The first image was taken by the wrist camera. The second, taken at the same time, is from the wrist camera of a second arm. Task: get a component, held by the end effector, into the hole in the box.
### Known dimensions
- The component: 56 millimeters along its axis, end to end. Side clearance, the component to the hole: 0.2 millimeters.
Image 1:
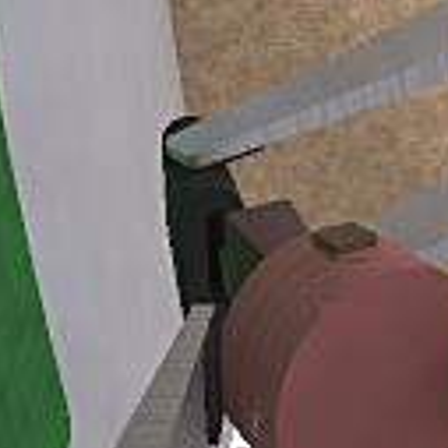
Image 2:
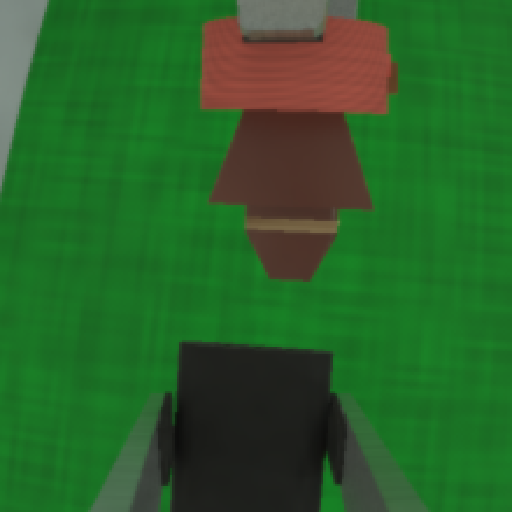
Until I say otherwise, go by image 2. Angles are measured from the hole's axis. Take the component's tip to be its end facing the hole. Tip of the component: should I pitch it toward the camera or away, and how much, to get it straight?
Toward, 17°
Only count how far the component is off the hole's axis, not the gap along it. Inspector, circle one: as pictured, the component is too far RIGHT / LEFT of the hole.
Right
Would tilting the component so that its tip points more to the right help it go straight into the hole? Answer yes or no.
no
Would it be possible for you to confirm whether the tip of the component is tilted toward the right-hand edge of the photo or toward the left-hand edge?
It is tilted toward the right-hand edge.
